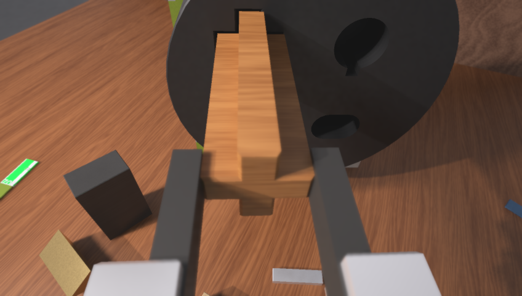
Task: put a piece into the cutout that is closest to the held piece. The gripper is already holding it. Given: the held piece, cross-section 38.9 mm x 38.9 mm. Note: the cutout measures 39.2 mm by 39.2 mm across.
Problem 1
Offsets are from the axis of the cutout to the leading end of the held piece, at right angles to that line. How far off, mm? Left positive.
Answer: -1.5 mm
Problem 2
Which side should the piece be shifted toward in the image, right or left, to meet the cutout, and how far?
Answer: Left, 1.5 mm
